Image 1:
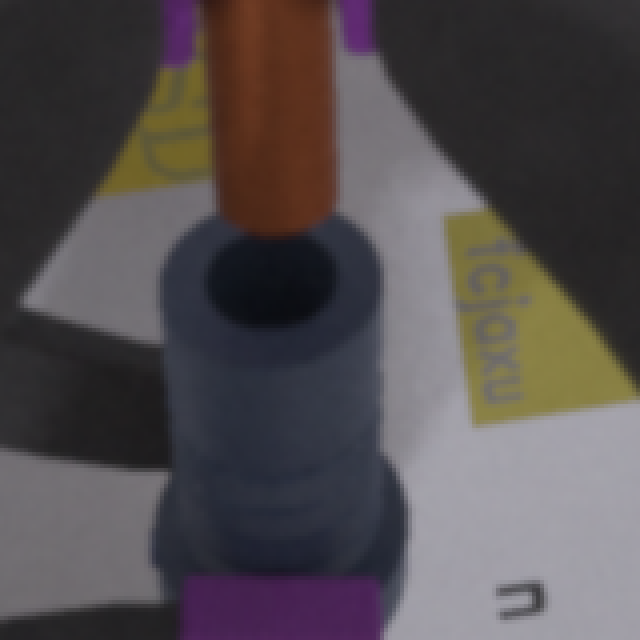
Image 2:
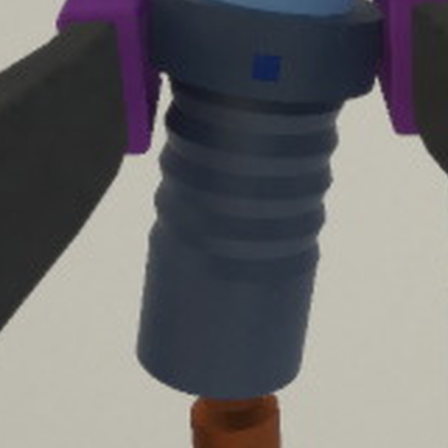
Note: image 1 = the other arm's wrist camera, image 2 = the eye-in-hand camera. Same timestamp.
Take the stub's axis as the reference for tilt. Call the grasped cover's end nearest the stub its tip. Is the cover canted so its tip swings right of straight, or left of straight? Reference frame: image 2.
Left
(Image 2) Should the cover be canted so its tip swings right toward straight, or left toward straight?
Right
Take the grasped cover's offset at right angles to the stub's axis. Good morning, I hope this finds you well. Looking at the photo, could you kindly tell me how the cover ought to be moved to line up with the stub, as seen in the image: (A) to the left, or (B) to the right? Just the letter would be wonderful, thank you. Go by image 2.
B
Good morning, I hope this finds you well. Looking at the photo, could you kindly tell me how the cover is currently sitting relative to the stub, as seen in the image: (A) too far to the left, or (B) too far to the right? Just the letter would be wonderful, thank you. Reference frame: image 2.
A
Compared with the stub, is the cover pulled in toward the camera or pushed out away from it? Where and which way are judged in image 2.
Pulled in
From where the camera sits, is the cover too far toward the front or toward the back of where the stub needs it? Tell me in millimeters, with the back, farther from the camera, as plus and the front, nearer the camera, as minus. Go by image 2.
-1 mm
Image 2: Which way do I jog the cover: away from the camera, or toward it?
away
